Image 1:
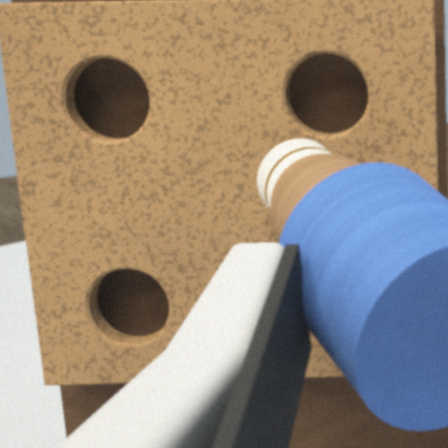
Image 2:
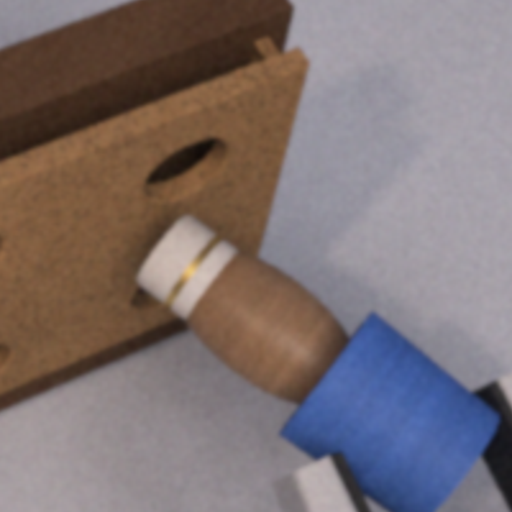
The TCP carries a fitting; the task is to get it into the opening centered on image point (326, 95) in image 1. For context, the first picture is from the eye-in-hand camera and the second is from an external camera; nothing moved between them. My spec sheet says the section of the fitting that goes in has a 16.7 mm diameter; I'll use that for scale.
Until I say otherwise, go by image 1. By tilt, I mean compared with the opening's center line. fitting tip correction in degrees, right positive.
26

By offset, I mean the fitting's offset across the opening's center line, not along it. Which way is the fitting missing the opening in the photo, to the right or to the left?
It's missing it to the left.

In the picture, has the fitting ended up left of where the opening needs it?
Yes

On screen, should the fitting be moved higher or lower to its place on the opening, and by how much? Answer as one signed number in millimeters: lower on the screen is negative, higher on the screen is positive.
+16.4 mm

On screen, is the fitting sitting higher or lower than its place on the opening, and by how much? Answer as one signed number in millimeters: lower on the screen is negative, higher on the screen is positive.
-16.4 mm

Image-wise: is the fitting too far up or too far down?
Too far down

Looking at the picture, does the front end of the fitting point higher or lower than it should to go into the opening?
higher

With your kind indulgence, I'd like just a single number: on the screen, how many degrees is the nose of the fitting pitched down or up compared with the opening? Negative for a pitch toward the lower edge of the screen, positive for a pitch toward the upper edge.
+7°

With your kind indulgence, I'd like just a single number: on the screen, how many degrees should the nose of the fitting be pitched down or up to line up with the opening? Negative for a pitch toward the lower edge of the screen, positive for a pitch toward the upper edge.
-7°
